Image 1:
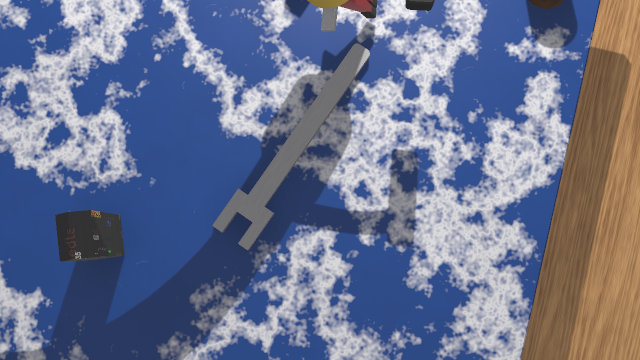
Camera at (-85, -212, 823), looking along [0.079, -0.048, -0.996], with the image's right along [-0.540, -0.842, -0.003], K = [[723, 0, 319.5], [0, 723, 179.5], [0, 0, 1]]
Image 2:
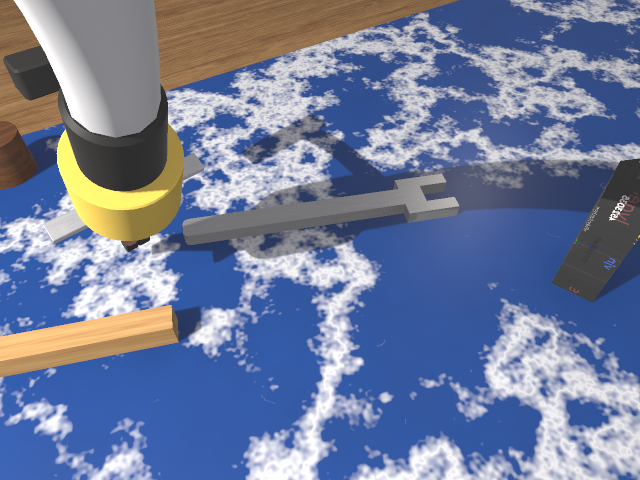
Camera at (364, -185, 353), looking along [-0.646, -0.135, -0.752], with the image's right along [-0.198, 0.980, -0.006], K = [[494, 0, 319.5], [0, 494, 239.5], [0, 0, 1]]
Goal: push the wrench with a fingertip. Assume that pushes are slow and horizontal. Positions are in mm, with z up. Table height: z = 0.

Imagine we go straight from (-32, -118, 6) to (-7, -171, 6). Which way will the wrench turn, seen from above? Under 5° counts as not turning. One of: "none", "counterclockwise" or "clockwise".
none
